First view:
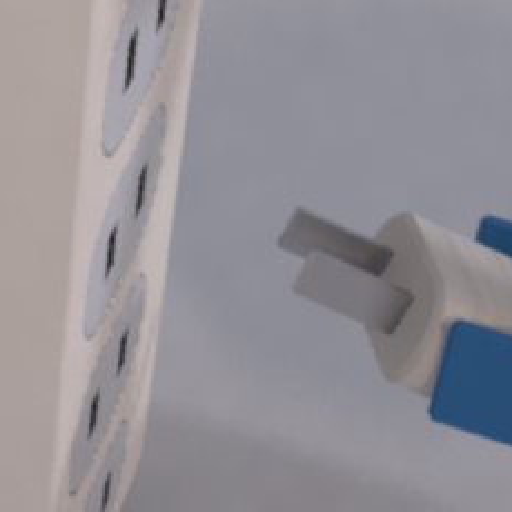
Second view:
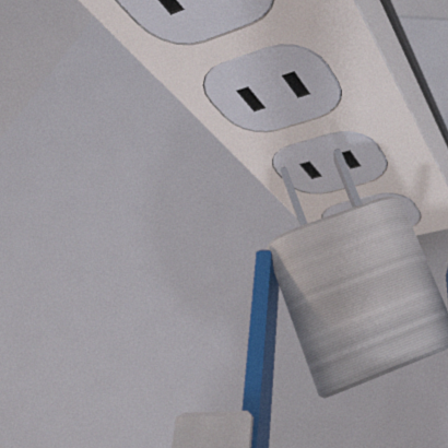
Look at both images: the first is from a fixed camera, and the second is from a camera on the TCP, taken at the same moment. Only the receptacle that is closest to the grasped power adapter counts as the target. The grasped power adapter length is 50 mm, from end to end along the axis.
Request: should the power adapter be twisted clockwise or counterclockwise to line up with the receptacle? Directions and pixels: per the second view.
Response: counterclockwise
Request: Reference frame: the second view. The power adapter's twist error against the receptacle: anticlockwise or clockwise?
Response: The twist error is clockwise.
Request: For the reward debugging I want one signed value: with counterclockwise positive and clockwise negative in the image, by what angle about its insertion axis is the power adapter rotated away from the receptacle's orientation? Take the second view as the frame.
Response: -22.1°
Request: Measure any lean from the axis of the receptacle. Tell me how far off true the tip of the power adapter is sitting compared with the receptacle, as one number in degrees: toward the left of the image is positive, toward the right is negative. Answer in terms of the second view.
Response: 22.4°
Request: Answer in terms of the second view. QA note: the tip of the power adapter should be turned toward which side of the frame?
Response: Right
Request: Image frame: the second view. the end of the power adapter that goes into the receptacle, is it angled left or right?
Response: left
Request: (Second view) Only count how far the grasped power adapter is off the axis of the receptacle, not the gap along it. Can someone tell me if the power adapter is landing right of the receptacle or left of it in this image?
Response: It's landing right of it.
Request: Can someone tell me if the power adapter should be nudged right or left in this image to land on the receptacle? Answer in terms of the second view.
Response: It should be nudged left.
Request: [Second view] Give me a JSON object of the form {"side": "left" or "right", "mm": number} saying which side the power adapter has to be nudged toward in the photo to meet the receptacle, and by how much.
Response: {"side": "left", "mm": 9.6}
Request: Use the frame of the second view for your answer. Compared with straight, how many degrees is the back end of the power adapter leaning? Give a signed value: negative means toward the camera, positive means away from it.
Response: +13.4°
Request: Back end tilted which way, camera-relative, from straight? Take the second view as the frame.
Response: Away from the camera.
